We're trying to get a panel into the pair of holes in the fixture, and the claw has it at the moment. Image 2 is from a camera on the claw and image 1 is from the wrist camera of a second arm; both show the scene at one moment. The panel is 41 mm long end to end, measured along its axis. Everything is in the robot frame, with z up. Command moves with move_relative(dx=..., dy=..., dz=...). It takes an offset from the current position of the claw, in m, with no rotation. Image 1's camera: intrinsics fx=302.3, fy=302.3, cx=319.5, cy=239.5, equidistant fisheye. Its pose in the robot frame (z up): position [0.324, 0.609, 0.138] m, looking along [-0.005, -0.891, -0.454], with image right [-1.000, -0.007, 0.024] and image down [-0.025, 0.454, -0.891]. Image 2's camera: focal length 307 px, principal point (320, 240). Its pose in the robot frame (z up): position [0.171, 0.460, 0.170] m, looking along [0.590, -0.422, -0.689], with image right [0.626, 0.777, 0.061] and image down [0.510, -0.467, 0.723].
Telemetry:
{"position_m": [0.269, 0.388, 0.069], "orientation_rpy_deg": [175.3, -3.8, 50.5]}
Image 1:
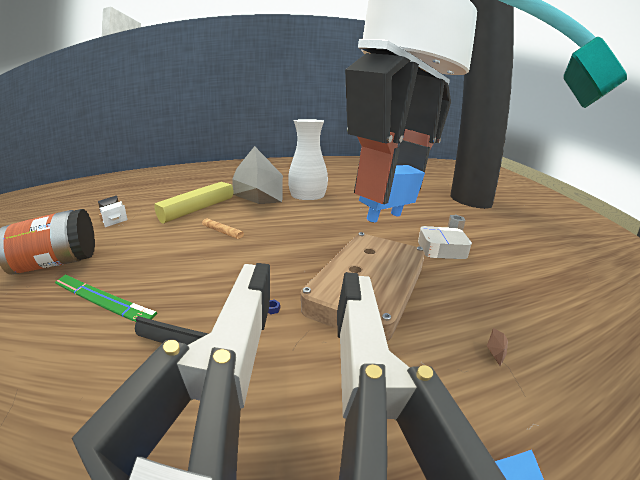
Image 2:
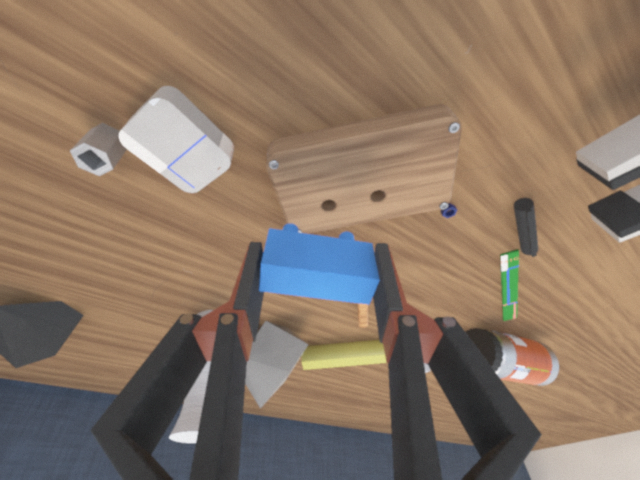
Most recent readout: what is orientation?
[175.3, -3.8, 50.5]
